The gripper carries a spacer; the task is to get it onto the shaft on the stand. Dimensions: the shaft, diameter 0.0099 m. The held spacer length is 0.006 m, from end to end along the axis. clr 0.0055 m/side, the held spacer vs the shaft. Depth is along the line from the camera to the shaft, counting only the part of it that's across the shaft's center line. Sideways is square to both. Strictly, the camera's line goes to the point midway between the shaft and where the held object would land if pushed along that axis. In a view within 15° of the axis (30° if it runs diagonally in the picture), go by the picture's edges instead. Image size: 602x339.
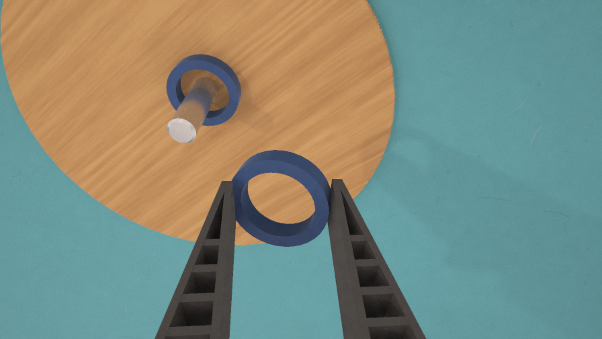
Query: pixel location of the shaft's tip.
(180, 132)
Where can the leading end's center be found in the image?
(282, 194)
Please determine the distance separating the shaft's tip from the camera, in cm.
14.3 cm
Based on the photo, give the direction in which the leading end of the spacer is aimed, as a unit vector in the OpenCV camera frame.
[0.21, -0.48, 0.85]
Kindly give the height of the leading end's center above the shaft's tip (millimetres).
26 mm
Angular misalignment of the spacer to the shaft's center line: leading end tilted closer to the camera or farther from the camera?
Farther
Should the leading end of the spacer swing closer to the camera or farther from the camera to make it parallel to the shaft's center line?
Closer
